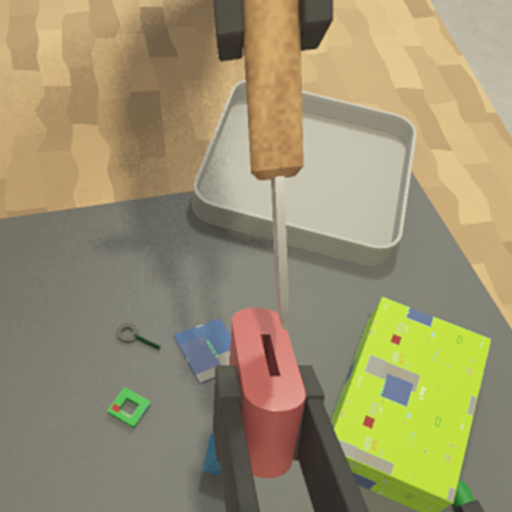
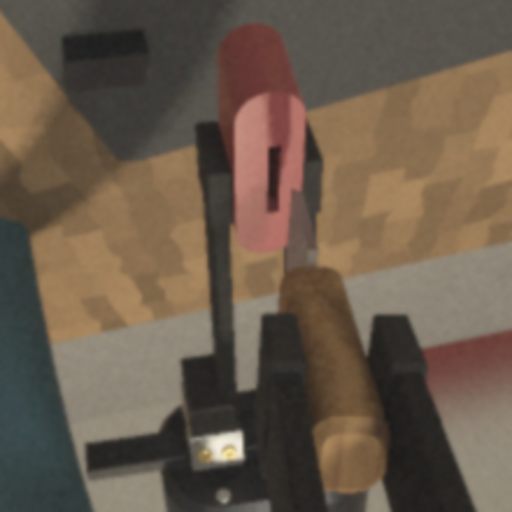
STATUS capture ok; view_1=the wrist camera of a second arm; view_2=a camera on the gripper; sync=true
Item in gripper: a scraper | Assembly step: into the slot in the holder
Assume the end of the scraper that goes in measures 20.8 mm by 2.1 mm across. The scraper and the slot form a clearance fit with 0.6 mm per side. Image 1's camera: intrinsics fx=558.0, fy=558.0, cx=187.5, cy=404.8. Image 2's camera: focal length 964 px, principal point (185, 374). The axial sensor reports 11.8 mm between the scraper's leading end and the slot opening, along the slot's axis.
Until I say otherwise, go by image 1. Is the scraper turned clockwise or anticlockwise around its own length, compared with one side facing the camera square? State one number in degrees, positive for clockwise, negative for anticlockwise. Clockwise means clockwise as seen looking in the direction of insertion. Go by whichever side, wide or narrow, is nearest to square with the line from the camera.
-4

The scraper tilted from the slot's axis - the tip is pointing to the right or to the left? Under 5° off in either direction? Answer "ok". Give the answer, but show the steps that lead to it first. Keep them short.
Tip at (282, 324)
50 mm back along its center line: (274, 127)
If it were straight, that would be at (311, 131)
The difference has a component of 37.9 px to the left
At about 4.27 px/mm, that's 37.9 / 4.27 = 8.9 mm
Its tail end leans asin(8.9 / 50) = 10° that way, so its tip points to the right
Final answer: Right

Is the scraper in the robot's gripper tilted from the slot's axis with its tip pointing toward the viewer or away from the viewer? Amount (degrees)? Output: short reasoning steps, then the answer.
If it were straight, the scraper would be seen about 58° from end-on
It's seen about 78° from end-on
Its tail end leans 78 - 58 = 20° away from the viewer, so its tip points toward the viewer
Final answer: 20° toward

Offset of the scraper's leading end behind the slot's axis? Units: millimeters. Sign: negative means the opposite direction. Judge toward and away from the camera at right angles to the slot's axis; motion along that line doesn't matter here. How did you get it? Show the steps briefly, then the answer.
Image 1: tip at (282, 324), slot at (269, 354)
Image 2: tip at (291, 219), slot at (273, 180)
Let g be the gap along the axis, d the offset away from image 1's camera, and s the offset to the right in image 1
s ≈ 2.5 mm
In image 1 it looks 8.7 mm out along the axis: 0.82 g + 0.57 d - 0.01 s = 8.7
In image 2 it looks 10.1 mm out along the axis: 0.7 g - 0.65 d + 0.31 s = 10.1
Solving: g = 11.8 mm, d = -1.7 mm
Final answer: -1.7

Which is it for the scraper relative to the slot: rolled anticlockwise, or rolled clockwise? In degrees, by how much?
6° clockwise

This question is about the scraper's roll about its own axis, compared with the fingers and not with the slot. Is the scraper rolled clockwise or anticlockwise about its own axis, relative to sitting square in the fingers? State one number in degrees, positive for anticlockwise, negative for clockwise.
0

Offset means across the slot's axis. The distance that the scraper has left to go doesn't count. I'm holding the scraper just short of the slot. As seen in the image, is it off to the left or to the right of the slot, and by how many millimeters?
To the right, 2.5 mm

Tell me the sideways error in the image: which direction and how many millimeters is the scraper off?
Right, 2.5 mm
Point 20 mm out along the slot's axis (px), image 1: (278, 294)
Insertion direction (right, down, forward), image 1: [-0.01, 0.76, 0.65]
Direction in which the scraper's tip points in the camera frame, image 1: [0.10, 0.94, 0.33]
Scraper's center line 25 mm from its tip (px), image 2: (302, 266)
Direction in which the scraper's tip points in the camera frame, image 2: [-0.01, -0.55, 0.84]
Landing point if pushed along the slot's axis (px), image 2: (281, 186)
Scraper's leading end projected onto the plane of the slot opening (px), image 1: (277, 358)

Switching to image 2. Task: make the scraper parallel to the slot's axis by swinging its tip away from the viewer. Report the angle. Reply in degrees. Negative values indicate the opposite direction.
-22

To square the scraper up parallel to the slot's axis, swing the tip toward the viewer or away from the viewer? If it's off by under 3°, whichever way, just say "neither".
Toward
